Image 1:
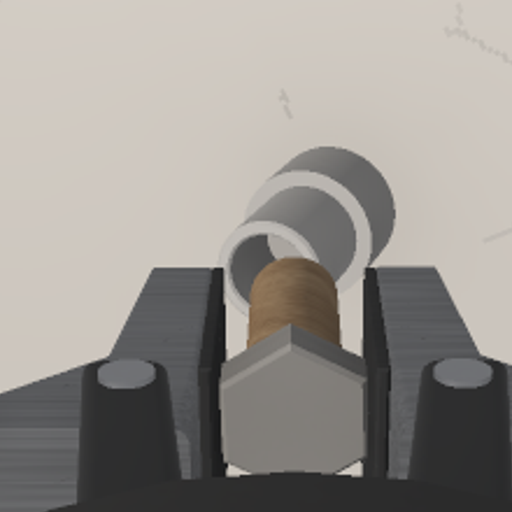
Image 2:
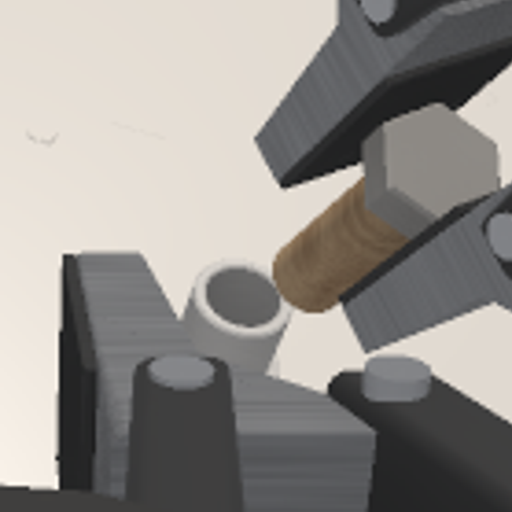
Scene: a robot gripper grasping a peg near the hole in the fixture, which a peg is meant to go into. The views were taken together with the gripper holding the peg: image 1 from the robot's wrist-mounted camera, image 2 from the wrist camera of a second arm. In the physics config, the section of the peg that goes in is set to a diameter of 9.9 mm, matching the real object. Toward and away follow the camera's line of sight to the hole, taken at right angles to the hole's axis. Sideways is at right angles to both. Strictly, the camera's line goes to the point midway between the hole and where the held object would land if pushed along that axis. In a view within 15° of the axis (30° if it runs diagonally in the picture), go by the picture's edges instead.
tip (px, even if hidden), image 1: [294, 293]
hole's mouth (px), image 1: [268, 275]
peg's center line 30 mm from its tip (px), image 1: [294, 407]
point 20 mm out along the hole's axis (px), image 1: [205, 338]
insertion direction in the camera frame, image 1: [0.35, -0.42, 0.84]
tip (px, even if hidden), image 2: [302, 281]
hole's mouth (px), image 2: [243, 295]
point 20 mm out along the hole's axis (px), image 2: [284, 192]
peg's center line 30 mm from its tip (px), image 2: [429, 177]
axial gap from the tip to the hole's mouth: 9.0 mm
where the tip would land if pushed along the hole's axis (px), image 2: [283, 325]
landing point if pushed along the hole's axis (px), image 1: [318, 265]
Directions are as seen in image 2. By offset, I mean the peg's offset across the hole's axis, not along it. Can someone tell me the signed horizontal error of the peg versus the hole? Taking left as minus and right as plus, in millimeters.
+6.3 mm
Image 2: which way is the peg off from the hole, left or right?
right
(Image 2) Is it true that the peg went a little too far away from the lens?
No
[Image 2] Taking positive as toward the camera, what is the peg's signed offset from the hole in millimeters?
+2.5 mm
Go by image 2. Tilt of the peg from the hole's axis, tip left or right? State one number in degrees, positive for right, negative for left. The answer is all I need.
-16
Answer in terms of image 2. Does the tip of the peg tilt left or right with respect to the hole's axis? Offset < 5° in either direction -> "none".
left
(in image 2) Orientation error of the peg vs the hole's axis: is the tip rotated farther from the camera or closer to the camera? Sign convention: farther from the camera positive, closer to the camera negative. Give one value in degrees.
12
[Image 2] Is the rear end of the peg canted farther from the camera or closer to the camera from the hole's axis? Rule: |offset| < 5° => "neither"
closer
